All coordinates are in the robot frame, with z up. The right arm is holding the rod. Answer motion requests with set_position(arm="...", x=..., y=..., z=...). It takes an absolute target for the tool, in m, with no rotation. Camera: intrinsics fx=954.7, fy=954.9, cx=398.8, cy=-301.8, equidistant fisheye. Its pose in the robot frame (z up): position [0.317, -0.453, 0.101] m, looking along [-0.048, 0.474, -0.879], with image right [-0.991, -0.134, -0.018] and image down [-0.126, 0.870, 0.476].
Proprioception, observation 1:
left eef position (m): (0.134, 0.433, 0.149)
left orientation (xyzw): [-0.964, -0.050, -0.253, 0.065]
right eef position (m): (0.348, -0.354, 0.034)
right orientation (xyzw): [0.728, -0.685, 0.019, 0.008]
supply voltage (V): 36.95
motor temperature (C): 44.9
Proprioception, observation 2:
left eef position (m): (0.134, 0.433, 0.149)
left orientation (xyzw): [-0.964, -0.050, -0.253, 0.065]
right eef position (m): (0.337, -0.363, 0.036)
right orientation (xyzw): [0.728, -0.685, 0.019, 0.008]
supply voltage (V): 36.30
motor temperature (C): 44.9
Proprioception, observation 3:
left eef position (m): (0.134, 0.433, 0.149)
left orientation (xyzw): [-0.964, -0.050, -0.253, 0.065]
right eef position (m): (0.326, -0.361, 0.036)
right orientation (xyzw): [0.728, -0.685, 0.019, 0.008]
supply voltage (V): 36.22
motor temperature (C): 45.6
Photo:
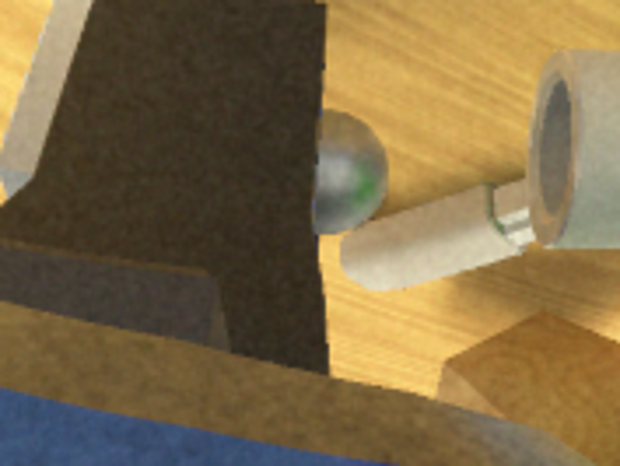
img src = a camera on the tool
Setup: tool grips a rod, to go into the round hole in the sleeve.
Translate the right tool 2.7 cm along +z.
set_position(arm="right", x=0.326, y=-0.361, z=0.063)
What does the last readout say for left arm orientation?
[-0.964, -0.050, -0.253, 0.065]
